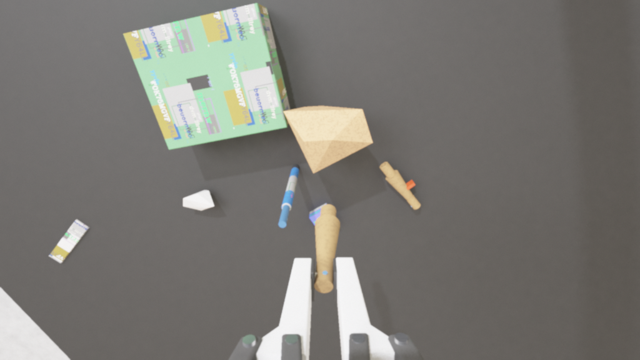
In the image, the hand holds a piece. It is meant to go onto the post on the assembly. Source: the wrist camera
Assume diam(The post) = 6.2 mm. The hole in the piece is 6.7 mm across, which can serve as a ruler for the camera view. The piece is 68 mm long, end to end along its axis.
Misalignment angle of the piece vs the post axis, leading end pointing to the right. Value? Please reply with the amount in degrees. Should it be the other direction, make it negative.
1
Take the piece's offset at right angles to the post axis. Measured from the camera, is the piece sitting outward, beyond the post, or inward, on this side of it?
Inward
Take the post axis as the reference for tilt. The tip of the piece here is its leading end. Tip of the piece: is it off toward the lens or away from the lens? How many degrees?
Toward the lens, 6°
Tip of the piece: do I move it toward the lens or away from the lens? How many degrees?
Away from the lens, 6°
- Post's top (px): (282, 224)
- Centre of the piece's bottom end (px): (328, 210)
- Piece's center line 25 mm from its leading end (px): (326, 233)
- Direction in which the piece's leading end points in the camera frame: [0.06, -0.49, 0.87]
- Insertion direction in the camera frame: [0.02, -0.39, 0.92]
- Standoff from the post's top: 25.8 mm
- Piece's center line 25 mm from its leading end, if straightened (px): (328, 229)
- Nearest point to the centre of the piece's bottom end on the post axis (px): (277, 242)
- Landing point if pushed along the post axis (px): (328, 194)
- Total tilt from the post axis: 6°
